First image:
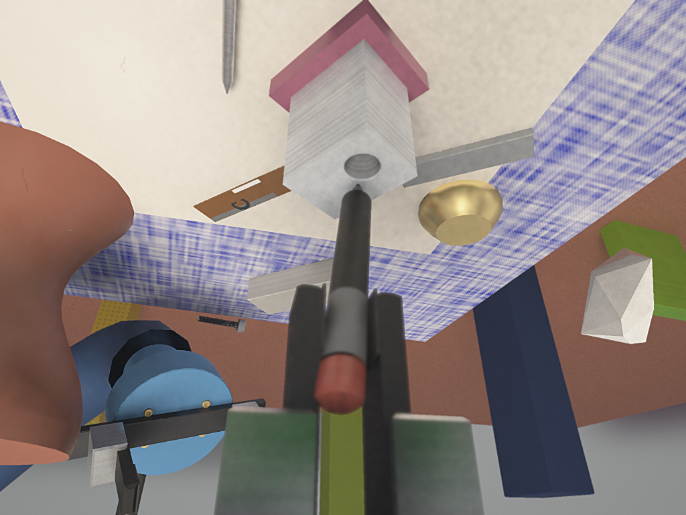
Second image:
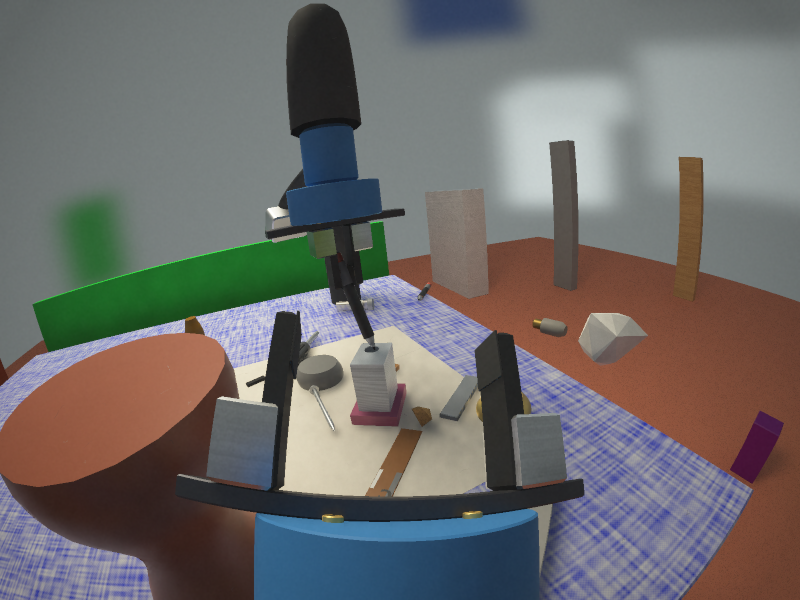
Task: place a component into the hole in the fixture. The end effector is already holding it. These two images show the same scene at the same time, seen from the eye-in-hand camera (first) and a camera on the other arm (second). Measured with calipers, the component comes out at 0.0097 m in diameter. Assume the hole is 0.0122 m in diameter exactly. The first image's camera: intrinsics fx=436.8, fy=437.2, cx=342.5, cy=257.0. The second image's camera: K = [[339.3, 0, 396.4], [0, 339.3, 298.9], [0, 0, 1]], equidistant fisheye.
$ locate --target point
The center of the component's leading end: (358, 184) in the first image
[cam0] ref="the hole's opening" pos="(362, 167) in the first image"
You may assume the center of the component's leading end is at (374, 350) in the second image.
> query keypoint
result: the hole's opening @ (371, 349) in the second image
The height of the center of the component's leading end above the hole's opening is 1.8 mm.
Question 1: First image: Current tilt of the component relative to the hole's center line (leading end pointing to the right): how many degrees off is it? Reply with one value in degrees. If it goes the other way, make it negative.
3
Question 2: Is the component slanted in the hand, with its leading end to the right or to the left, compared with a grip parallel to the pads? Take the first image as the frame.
Right
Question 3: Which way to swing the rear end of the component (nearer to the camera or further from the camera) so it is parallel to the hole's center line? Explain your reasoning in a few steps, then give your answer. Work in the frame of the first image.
If it were straight, the component would be seen about 49° from end-on
It's seen about 29° from end-on
Its rear end leans 49 - 29 = 20° nearer to the camera, so its leading end points further from the camera
Final answer: Further
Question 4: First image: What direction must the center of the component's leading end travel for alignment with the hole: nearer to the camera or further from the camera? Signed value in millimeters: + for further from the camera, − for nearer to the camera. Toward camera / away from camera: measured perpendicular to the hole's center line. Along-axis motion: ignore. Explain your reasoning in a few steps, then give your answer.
The first image: leading end at (358, 184), hole at (362, 167)
The second image: leading end at (374, 350), hole at (371, 349)
Let g be the gap along the axis, d the offset away from the first image's camera, and s the offset to the right in the first image
s ≈ -1.6 mm
In the first image it looks 5.7 mm out along the axis: 0.73 g + 0.68 d = 5.7
In the second image it looks -1.1 mm out along the axis: 0.9 g - 0.36 d + 0.25 s = -1.1
Solving: g = 1.8 mm, d = 6.4 mm
Final answer: -6.4
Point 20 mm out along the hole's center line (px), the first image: (363, 215)
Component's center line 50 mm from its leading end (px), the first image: (349, 279)
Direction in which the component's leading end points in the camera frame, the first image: [0.07, -0.61, 0.79]
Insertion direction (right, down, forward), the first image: [0.00, -0.85, 0.52]
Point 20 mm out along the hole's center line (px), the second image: (368, 327)
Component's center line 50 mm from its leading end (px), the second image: (351, 294)
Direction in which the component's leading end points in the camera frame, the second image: [0.37, 0.92, 0.07]
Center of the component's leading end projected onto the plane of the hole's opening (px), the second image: (375, 351)
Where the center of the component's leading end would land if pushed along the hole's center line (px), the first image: (358, 181)
